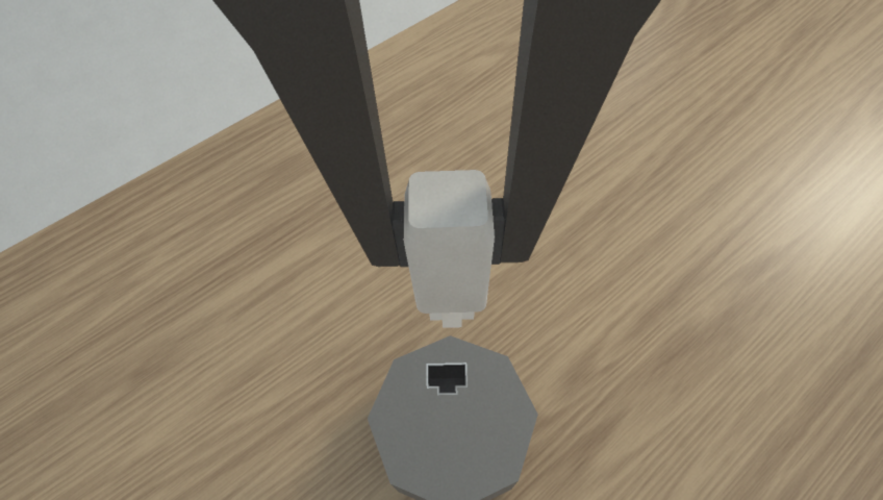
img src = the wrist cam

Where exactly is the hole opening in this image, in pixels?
(446, 375)

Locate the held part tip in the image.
(451, 308)

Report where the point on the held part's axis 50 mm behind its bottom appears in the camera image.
(448, 208)

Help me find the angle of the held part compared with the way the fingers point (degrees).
4.3°

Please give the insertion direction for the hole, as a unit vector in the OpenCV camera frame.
[0.03, 0.50, 0.86]

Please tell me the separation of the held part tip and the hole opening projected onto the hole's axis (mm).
34.0 mm

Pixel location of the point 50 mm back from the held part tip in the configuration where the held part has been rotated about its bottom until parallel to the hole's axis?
(448, 199)

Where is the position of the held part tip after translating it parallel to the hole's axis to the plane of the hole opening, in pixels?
(453, 350)

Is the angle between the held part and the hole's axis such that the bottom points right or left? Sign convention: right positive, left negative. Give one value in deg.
+0.1

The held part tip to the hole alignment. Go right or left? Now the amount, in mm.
Left, 2.4 mm

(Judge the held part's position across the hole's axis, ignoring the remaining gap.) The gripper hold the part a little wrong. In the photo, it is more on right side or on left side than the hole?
Right side

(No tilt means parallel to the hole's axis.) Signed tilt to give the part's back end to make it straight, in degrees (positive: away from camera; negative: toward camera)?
+2.2°

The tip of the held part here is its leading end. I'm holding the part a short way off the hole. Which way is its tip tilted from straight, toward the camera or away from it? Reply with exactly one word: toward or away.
away

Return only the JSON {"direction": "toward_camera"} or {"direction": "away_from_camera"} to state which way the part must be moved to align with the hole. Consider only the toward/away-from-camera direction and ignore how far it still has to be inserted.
{"direction": "toward_camera"}

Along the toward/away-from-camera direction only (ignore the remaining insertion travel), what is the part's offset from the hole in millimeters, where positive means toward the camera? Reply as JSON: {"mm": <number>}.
{"mm": -8.0}
